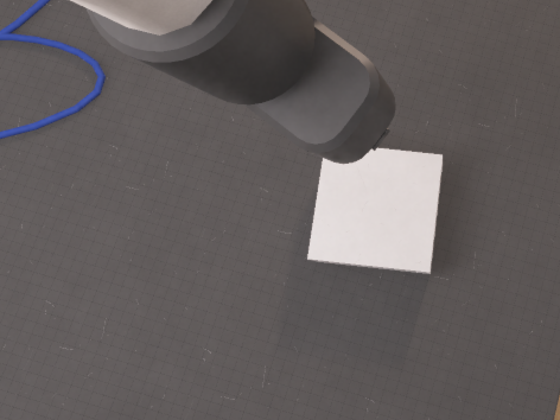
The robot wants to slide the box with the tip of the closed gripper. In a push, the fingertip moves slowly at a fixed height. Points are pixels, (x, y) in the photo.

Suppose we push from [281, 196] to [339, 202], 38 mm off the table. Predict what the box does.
It slides along with almost no turn.
